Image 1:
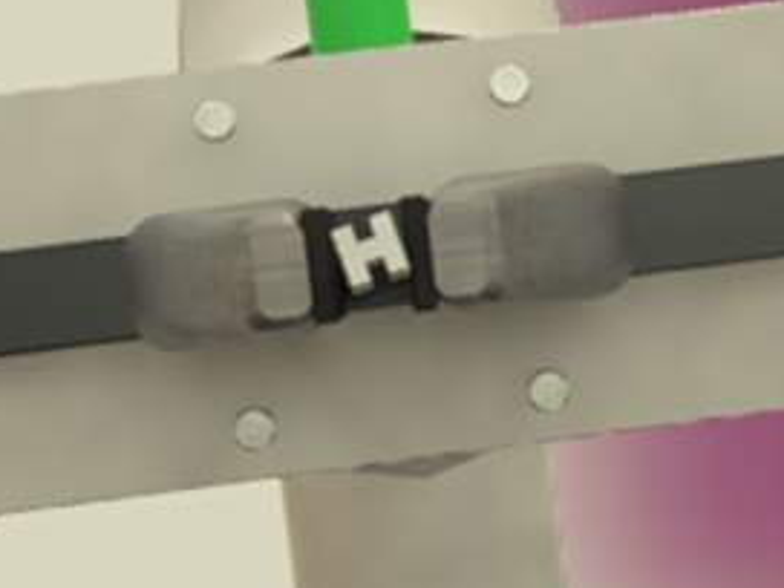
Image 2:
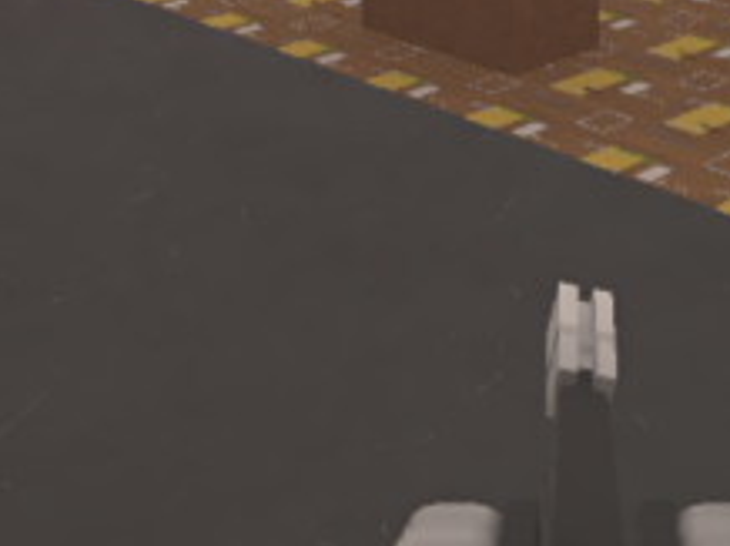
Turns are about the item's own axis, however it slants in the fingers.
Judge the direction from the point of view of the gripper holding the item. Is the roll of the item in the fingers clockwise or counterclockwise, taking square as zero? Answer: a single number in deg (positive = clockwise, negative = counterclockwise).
+13.2
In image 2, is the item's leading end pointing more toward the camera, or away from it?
away
